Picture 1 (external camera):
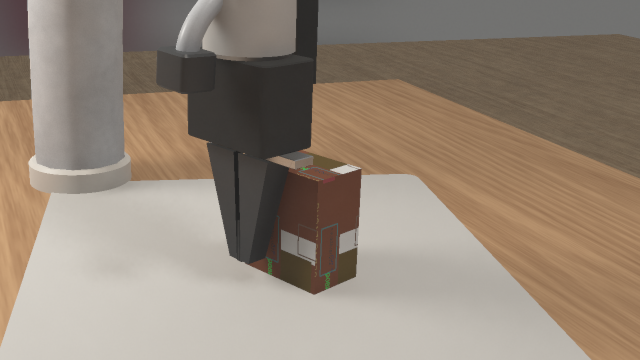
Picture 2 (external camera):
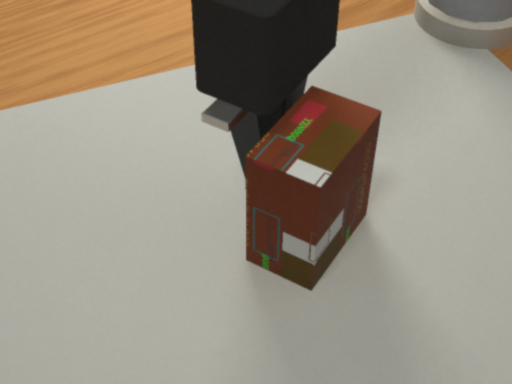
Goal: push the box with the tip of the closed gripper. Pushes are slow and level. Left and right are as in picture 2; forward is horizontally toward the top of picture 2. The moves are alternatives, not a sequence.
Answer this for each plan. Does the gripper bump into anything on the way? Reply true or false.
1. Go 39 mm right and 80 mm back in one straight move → true
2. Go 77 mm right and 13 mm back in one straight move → true
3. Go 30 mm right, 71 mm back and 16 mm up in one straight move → true
